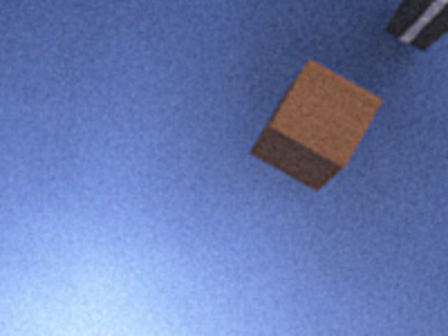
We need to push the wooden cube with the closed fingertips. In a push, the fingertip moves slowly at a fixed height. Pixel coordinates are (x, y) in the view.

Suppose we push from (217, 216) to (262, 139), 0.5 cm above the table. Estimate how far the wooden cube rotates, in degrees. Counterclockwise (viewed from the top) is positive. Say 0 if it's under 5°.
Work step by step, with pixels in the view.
In the view, it goes mostly up.
The center of mass is at (313, 127). Projected to the push's height, it's at (305, 136).
The push's line passes left of the center of mass.
Pushing up, left of the center of mass, turns it clockwise.
Answer: -15
